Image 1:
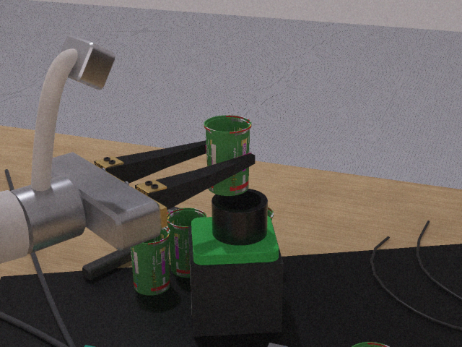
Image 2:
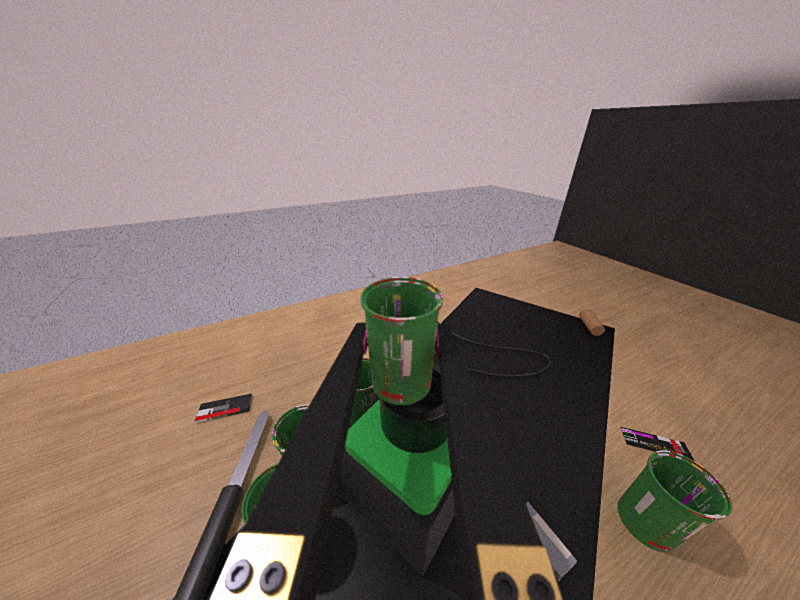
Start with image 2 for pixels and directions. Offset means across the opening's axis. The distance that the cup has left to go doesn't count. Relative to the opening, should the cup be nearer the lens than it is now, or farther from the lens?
Farther
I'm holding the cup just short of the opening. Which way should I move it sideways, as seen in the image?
Right.
